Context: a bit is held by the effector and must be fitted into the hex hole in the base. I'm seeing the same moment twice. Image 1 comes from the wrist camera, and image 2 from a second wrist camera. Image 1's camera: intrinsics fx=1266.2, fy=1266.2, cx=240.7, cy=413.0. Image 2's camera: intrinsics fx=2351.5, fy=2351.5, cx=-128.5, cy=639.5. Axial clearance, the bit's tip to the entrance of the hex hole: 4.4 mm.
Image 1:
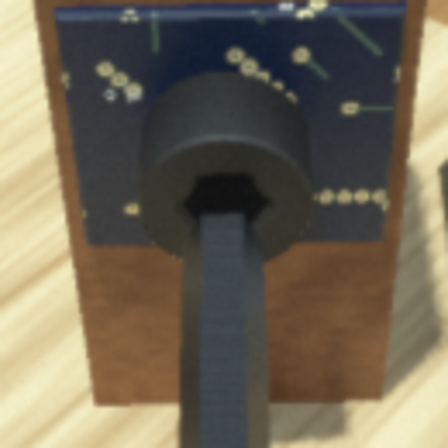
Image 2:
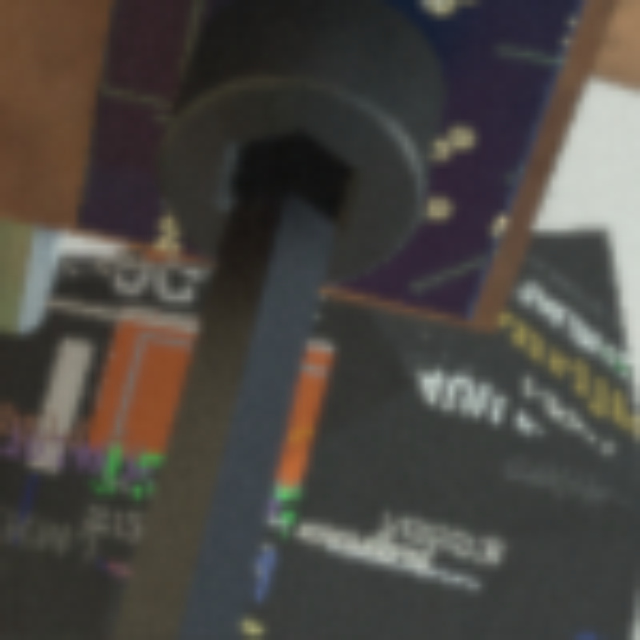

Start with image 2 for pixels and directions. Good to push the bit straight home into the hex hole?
Yes. It's lined up and straight, so push it straight in.
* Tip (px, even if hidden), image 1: (222, 238)
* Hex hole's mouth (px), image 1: (225, 208)
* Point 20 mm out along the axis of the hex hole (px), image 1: (226, 359)
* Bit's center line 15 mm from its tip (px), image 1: (223, 353)
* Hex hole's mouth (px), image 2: (287, 189)
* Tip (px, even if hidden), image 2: (278, 232)
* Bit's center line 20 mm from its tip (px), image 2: (221, 459)
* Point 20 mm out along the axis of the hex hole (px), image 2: (231, 407)
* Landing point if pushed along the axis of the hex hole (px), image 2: (290, 186)
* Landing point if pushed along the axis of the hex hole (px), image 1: (222, 207)
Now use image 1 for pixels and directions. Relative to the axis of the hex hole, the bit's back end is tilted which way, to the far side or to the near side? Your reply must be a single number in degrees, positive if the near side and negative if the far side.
0.2
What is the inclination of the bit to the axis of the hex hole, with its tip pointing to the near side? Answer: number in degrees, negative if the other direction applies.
-0.2
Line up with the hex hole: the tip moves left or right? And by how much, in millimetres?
0.3 mm right
